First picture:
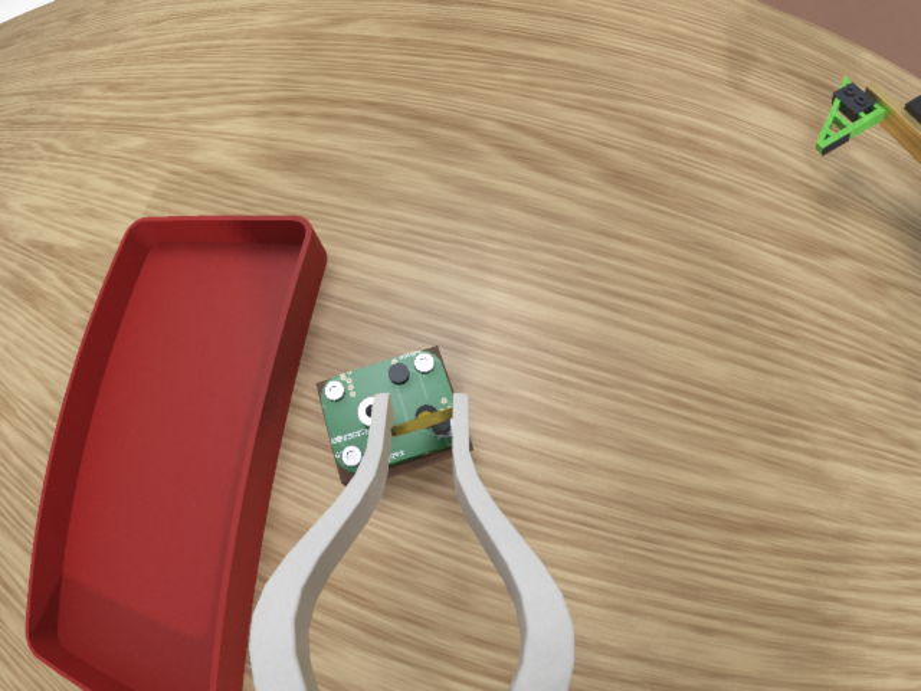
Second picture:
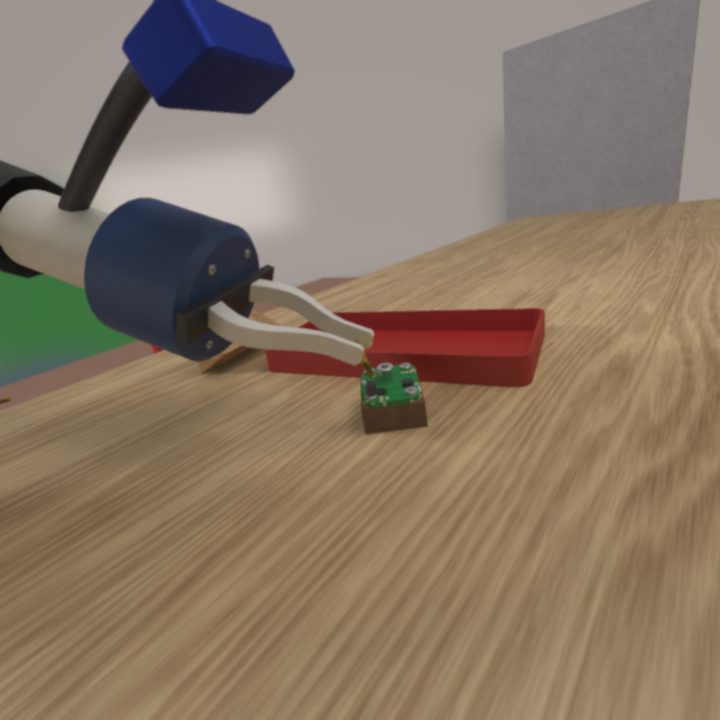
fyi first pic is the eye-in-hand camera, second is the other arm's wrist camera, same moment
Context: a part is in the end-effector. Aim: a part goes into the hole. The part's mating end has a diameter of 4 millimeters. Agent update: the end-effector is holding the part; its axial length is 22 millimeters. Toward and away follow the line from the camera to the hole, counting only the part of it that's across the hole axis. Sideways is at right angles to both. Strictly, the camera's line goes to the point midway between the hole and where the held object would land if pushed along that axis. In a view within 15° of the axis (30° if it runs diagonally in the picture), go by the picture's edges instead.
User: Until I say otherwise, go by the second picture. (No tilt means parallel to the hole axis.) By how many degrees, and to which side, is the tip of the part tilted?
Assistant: 18° to the right
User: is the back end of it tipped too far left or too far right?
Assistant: left
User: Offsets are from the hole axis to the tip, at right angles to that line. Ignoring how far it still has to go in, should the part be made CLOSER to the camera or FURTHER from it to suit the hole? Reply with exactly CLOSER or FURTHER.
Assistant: FURTHER
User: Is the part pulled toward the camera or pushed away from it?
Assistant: pulled
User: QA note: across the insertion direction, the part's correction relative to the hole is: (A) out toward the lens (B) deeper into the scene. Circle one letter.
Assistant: B
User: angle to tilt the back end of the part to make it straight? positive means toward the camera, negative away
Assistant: +7°
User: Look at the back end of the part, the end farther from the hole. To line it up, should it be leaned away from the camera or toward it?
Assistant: Toward it
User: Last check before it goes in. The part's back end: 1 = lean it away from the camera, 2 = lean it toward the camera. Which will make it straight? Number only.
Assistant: 2
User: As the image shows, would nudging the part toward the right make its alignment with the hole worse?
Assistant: No
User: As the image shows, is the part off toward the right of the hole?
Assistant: No
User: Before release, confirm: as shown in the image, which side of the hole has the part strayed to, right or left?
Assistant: Left
